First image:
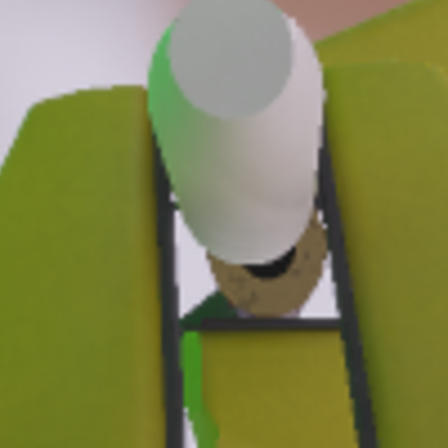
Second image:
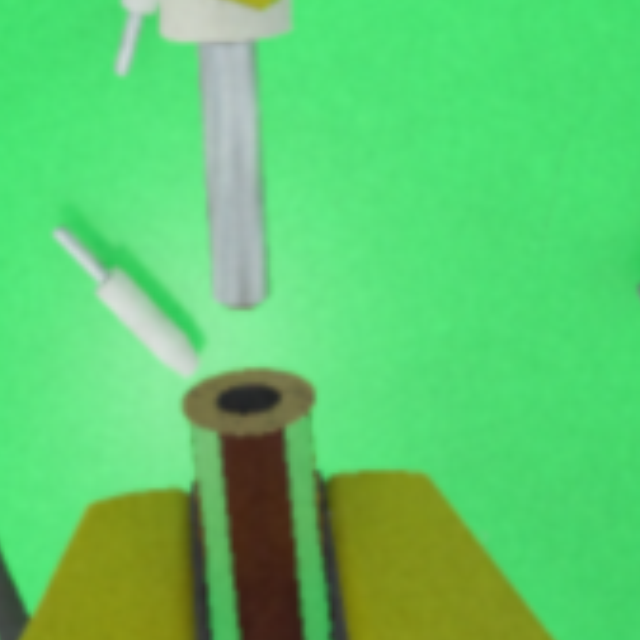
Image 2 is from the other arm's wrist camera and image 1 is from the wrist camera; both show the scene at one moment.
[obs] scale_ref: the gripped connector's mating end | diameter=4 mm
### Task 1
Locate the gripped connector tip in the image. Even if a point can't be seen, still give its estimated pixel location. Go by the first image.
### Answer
[249, 232]

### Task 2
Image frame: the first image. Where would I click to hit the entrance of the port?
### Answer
[265, 245]

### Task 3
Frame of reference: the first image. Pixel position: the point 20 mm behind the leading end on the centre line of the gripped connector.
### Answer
[244, 177]

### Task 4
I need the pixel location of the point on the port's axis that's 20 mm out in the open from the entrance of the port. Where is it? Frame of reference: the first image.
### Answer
[266, 209]

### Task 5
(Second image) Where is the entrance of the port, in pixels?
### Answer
[248, 399]

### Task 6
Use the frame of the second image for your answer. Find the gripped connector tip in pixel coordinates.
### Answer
[242, 302]

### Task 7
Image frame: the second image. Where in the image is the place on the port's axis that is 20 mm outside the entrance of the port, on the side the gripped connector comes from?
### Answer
[218, 96]

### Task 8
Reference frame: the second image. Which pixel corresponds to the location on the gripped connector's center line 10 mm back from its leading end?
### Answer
[233, 151]

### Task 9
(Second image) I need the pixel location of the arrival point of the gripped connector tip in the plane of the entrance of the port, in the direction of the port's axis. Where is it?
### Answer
[250, 391]

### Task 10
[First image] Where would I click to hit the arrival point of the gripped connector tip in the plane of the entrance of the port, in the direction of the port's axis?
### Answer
[250, 242]

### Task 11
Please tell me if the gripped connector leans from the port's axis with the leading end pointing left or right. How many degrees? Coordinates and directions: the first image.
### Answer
0 deg

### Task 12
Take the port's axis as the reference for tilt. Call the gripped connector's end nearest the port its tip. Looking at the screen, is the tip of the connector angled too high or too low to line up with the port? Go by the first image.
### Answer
Too low

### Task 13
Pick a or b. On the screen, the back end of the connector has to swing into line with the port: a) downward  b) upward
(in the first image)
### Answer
a
